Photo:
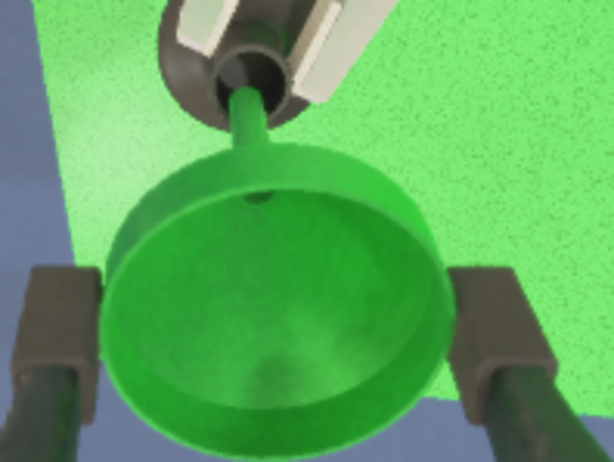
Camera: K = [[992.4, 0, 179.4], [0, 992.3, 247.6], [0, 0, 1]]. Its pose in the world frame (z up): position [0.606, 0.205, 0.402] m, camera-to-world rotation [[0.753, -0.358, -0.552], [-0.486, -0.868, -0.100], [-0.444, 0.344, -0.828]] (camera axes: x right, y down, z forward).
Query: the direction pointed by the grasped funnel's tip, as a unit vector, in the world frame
[-0.26, 0.40, -0.88]

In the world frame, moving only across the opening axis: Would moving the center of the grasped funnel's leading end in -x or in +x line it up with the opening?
+x

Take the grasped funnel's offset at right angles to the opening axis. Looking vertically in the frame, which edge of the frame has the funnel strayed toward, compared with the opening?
The bottom edge

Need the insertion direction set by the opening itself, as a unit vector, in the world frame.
[-0.34, 0.24, -0.91]

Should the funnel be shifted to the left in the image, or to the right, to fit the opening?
It should be shifted to the right.

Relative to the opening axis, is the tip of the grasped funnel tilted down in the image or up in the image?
up

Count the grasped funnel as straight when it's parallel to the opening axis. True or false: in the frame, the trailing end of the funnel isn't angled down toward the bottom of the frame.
False

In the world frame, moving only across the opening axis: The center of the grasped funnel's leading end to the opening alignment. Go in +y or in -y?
+y

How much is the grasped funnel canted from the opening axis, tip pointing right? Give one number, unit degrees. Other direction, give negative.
-1.8

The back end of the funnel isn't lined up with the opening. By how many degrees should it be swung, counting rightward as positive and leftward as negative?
-1.8°

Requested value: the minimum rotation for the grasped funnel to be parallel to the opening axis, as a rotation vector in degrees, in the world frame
[-9, 4, 4]
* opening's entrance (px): [250, 86]
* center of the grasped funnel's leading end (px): [245, 101]
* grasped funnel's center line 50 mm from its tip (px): [265, 253]
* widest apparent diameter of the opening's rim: 71 px
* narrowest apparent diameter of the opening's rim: 69 px
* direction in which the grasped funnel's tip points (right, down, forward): [0.00, -0.56, 0.83]

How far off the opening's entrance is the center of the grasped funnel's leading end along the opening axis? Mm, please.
Hard to tell from nearly end-on: roughly 0 to 19 mm. A side view would help.
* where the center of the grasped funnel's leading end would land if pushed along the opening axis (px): [245, 99]
